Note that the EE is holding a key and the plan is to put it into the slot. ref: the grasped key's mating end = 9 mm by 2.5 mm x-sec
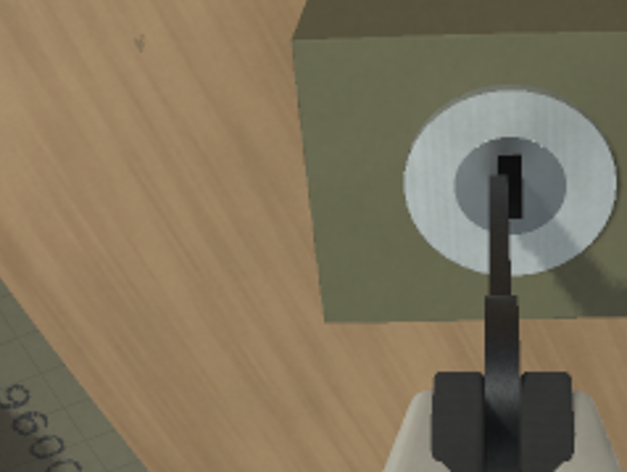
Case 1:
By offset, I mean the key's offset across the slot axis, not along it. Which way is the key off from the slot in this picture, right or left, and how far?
Left, 1.7 mm
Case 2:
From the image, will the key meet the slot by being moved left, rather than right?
No
